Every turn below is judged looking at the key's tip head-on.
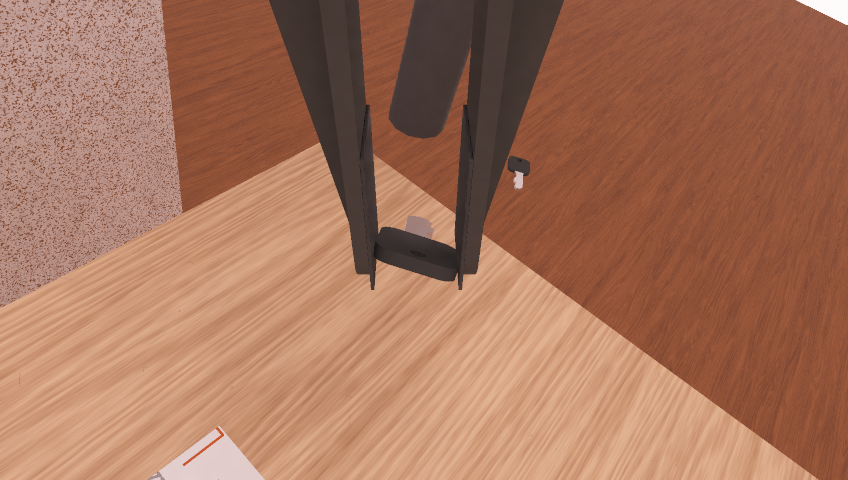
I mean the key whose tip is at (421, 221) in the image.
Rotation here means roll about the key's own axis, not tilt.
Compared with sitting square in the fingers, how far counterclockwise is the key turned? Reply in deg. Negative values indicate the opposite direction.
+18
